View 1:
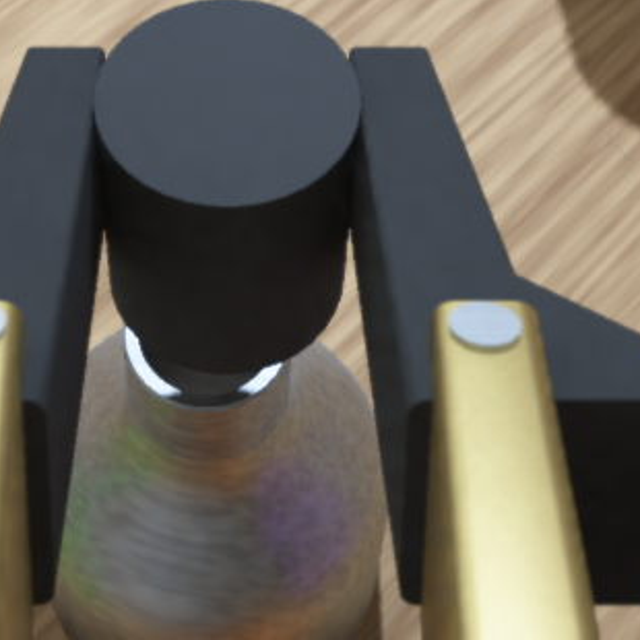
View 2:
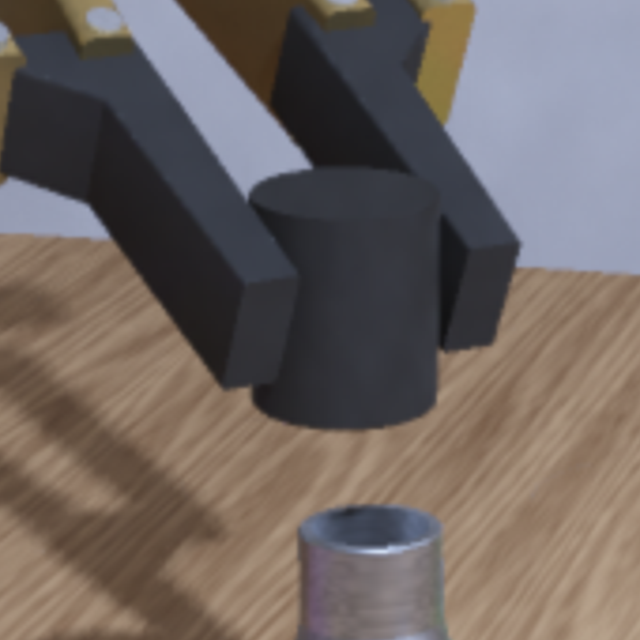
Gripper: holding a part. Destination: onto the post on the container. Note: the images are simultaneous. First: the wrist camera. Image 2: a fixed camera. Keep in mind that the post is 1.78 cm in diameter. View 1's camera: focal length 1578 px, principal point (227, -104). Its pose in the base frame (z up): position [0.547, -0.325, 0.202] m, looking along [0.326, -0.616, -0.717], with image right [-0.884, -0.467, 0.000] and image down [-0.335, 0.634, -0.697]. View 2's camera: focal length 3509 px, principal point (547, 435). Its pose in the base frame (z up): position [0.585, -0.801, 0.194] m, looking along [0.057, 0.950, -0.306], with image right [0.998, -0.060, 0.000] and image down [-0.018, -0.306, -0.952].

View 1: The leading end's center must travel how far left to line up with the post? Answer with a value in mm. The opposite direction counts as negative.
2.0

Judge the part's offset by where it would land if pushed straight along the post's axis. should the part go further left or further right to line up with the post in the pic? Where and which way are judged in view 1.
further left
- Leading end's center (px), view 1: (226, 269)
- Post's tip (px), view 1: (207, 330)

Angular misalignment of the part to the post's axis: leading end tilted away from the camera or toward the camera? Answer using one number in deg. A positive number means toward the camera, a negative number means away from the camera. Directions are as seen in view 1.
2.5
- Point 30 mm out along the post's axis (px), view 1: (204, 164)

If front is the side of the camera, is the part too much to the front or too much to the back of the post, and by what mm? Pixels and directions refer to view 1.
Too much to the front, 2.3 mm.
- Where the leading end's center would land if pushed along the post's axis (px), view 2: (346, 523)
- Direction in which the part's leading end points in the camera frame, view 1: [0.00, 0.73, 0.69]
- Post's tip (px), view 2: (370, 526)
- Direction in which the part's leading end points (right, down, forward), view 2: [-0.02, 0.94, 0.34]
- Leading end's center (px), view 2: (344, 400)
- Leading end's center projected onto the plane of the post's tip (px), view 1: (226, 350)
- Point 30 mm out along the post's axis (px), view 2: (366, 289)
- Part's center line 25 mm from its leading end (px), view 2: (344, 201)

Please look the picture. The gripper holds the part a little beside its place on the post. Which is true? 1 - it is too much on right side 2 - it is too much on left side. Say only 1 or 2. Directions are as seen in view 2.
2

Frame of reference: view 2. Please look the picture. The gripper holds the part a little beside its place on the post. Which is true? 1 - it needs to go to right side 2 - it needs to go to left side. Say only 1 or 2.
1
